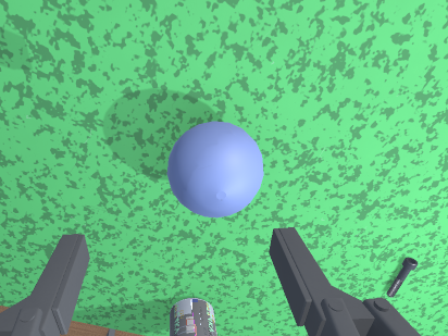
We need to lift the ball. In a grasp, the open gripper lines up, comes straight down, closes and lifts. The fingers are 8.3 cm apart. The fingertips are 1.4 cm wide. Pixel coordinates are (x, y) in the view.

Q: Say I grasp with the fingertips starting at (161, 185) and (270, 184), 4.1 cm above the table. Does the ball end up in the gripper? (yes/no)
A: yes
